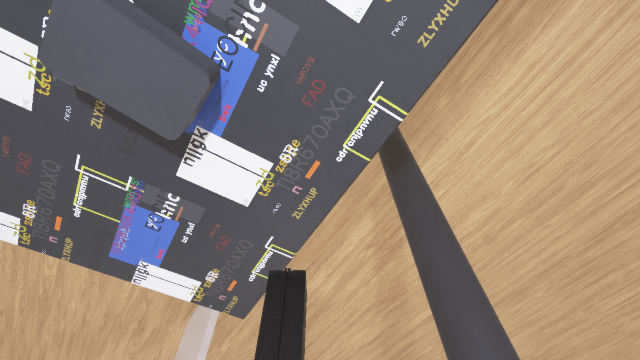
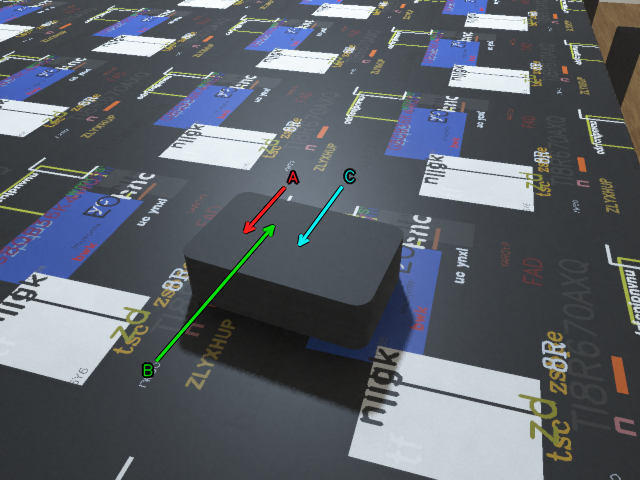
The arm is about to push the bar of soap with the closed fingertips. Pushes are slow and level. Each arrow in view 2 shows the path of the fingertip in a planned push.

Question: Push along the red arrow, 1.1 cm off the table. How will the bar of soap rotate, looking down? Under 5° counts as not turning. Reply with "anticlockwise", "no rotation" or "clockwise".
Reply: anticlockwise
